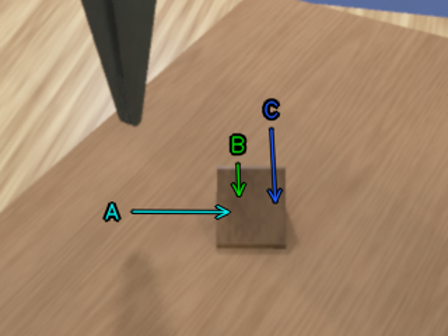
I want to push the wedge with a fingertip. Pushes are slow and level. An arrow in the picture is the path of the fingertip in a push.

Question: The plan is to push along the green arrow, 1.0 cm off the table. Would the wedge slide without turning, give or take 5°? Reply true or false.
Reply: false
